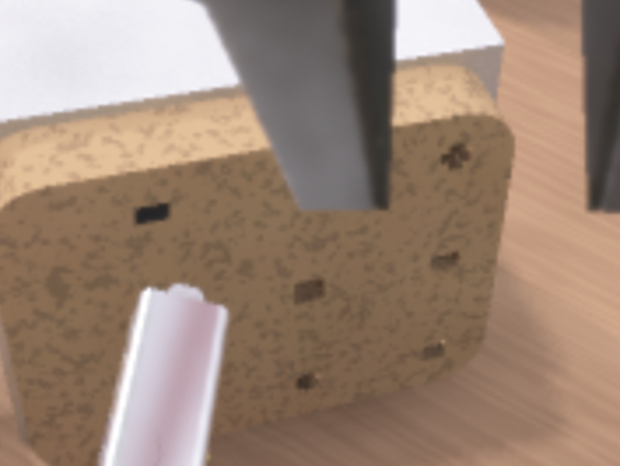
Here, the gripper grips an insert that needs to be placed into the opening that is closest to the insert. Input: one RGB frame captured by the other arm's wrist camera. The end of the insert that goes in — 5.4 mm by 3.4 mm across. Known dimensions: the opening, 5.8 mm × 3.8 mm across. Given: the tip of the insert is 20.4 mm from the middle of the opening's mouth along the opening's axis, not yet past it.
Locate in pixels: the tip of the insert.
(186, 290)
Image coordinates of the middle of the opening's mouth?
(152, 213)
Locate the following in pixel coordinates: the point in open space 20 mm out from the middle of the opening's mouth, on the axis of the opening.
(178, 299)
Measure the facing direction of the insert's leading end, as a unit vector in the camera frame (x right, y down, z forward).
[-0.02, -0.70, 0.72]
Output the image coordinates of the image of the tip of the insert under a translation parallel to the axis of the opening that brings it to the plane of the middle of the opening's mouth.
(158, 202)
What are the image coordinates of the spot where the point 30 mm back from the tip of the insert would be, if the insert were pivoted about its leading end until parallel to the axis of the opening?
(233, 443)
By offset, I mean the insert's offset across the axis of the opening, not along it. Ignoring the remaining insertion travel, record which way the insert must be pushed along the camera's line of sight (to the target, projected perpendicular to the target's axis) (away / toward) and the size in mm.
Away, 2.0 mm
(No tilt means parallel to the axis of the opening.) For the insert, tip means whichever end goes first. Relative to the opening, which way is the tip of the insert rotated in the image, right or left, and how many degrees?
Right, 20 degrees
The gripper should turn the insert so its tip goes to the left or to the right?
So the tip goes to the left.
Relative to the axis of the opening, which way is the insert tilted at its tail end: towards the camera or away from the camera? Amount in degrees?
Towards, 2 degrees
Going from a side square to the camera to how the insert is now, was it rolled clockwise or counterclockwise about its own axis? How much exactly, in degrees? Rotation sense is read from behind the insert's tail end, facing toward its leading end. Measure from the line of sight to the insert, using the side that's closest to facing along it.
Unclear from this view: somewhere between 23 degrees clockwise and 12 degrees counterclockwise. A closer look or another angle would help.
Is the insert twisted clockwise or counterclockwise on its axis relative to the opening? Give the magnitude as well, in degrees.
Can't tell exactly from this view: somewhere between 22 degrees clockwise and 13 degrees counterclockwise. I'd look again from closer, or from another side.
